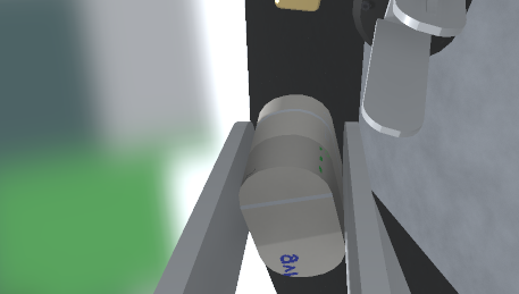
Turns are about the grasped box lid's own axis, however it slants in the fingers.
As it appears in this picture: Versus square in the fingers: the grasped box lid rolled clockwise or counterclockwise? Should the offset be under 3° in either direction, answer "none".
Counterclockwise
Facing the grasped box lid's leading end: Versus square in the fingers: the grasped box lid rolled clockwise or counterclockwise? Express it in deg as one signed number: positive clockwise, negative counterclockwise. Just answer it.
11
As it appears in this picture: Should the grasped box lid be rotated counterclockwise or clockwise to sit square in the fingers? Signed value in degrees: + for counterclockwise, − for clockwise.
-11
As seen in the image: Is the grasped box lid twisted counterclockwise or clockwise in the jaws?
Counterclockwise
